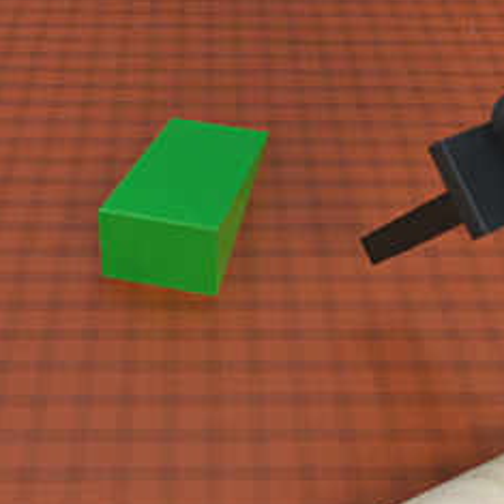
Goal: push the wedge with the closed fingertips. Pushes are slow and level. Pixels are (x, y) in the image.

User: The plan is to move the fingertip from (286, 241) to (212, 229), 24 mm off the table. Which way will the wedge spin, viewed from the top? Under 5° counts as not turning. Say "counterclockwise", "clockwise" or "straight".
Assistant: clockwise
